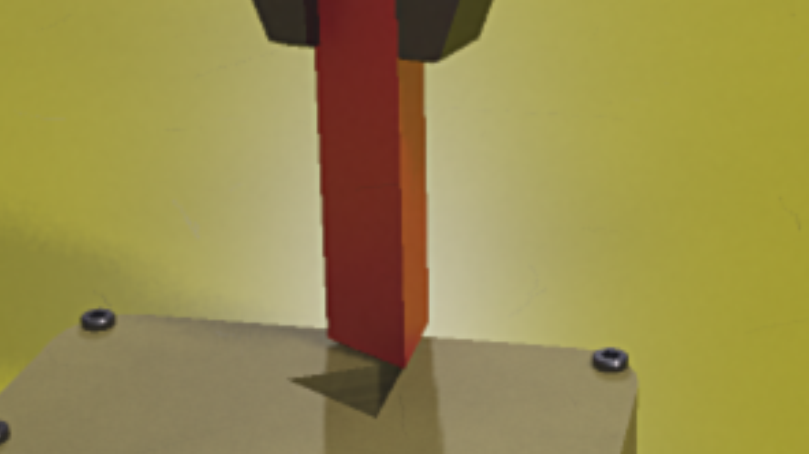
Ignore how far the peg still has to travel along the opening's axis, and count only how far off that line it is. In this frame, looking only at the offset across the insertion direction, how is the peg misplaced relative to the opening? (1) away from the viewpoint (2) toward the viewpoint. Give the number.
1
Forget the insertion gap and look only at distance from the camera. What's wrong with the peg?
Too far from the camera.
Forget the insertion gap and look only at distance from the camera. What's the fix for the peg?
Move it toward the camera.
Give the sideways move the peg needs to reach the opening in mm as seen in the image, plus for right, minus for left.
-5 mm
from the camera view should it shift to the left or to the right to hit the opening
to the left
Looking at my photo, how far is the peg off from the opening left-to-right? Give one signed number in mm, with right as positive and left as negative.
+5 mm
